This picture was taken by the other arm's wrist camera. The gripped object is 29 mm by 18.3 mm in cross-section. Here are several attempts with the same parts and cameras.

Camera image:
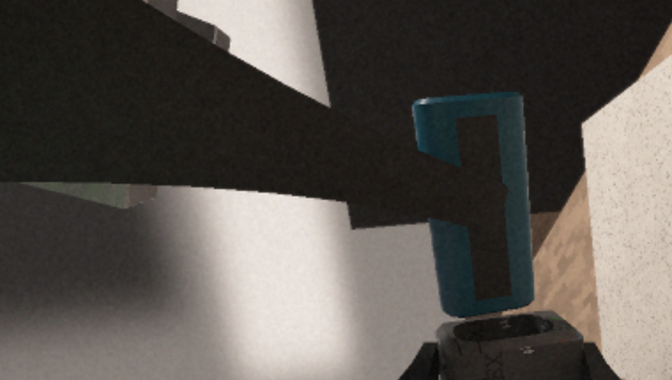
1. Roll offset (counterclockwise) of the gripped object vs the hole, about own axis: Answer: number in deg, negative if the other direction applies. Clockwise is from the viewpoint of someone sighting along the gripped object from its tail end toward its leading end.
0
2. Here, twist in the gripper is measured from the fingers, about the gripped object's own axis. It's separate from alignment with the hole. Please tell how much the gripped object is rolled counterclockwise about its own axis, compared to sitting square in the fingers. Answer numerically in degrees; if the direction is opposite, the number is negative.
0
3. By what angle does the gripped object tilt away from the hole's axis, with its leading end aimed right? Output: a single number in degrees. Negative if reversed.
3
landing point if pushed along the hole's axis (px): (489, 325)

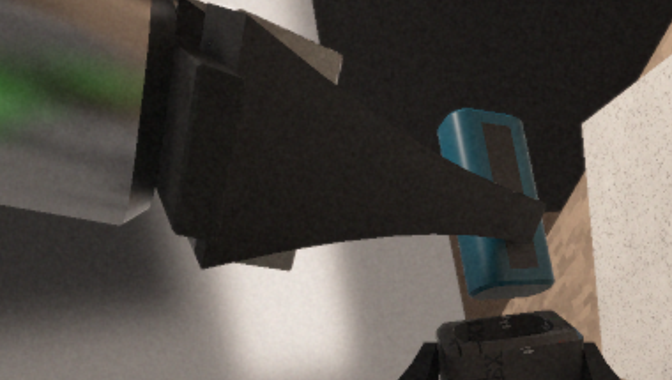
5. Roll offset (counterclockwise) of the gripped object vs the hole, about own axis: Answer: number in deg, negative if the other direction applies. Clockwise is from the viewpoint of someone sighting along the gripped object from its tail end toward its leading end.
19
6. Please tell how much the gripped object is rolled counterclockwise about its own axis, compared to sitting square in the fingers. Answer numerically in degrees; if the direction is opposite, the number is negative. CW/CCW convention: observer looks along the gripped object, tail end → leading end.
-6
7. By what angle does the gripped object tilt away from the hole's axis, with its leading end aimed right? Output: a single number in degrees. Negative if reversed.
9
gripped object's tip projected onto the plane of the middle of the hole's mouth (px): (513, 316)

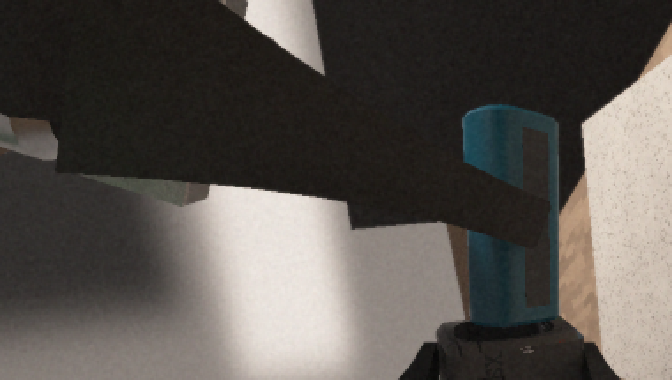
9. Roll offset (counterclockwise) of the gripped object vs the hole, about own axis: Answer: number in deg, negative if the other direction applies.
31
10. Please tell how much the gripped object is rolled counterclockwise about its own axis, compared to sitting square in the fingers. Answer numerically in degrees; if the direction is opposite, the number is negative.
30
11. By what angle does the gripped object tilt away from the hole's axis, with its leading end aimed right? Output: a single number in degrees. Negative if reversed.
-1
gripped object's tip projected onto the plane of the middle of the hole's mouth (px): (516, 329)

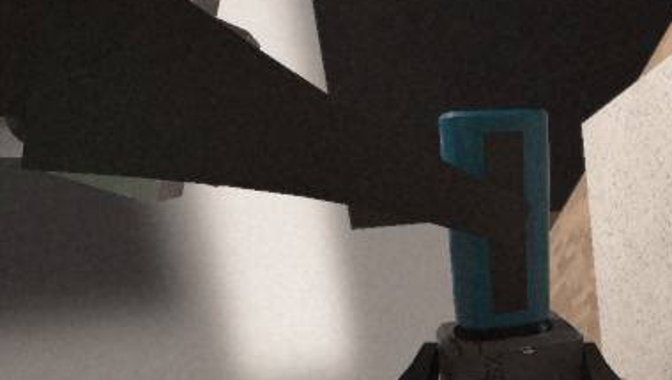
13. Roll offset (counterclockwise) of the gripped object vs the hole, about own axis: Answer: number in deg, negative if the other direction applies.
0
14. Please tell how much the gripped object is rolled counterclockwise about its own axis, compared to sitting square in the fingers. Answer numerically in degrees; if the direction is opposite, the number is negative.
0
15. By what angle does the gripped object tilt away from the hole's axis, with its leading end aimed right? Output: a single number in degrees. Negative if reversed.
0
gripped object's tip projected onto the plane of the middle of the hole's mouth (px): (503, 327)

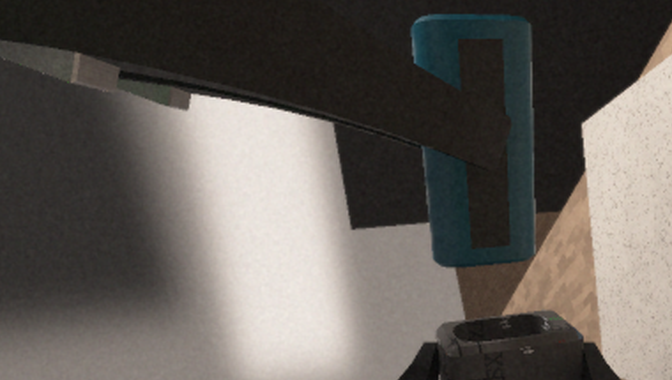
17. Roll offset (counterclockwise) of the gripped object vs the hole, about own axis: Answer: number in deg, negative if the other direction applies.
0
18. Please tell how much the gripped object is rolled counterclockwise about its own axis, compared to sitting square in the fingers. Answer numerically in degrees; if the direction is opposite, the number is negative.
0
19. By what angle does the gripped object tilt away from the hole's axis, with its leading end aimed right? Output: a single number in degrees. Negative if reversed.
0
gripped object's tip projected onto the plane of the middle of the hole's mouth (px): (488, 332)

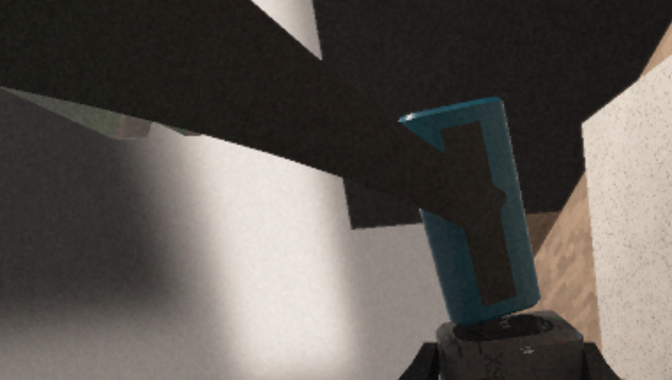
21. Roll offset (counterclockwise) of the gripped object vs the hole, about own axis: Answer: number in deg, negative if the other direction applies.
2
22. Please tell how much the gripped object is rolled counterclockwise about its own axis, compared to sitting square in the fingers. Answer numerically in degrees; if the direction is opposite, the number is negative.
1
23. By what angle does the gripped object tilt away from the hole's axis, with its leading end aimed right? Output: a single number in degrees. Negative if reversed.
10
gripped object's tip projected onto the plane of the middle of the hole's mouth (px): (496, 325)
